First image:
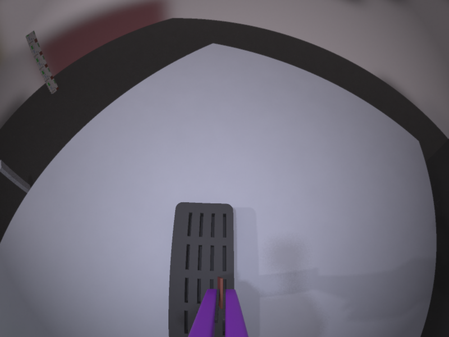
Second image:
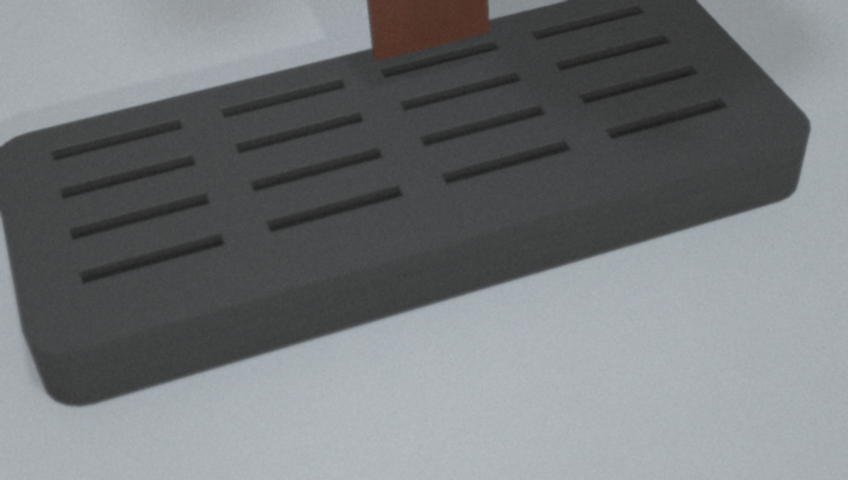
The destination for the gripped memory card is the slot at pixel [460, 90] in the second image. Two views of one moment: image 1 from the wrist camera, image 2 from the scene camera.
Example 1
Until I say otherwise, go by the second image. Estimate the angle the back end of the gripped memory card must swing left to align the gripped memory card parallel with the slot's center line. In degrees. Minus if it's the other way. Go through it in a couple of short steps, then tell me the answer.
Leading end at (431, 44)
10 mm back along its center line: (428, 0)
If it were straight, that would be at (429, 2)
The difference has a component of 1.5 px left
At about 5.18 px/mm, that's 1.5 / 5.18 = 0.3 mm
Its back end leans asin(0.3 / 10) = 2° that way, so its leading end points right
=> -2
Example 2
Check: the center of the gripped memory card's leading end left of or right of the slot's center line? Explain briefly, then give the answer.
Leading end at (431, 44), slot at (460, 90)
Gap along the axis ≈ 8.1 mm
Pushed straight in, it lands at (433, 77)
Its miss has a component of 27.3 px left
Scale that way ≈ 4.96 px/mm
Offset = 27.3 / 4.96 = 5.5 mm
=> left
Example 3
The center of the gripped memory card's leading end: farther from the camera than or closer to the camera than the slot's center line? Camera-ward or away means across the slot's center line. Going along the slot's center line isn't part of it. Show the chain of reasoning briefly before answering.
Leading end at (431, 44), slot at (460, 90)
Gap along the axis ≈ 8.1 mm
Pushed straight in, it lands at (433, 77)
Its miss has a component of 13.6 px farther from the camera
Scale that way ≈ 3.02 px/mm
Offset = 13.6 / 3.02 = 4.5 mm
=> farther
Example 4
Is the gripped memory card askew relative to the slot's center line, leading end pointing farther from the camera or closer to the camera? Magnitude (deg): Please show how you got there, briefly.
If it were straight, the gripped memory card would be seen about 55° from end-on
It's seen about 58° from end-on
Its back end leans 58 - 55 = 3° farther from the camera, so its leading end points closer to the camera
=> closer, 3°
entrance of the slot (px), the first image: (211, 291)
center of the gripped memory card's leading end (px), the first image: (218, 289)
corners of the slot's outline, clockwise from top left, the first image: (210, 279), (213, 279), (213, 304), (209, 304)
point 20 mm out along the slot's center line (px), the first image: (211, 294)
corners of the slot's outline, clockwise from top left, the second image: (399, 100), (515, 71), (521, 79), (404, 110)
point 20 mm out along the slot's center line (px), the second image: (458, 5)
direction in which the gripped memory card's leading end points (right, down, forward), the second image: [0.07, 0.75, 0.66]
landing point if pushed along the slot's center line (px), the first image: (218, 288)
